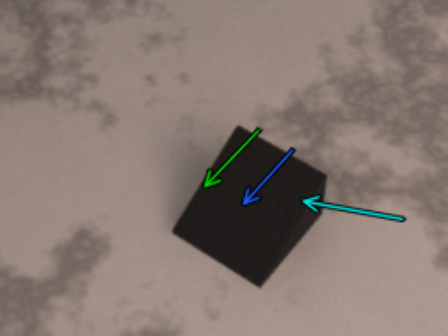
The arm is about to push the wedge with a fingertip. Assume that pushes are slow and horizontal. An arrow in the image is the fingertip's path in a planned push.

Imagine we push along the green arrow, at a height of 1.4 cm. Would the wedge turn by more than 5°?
Yes.
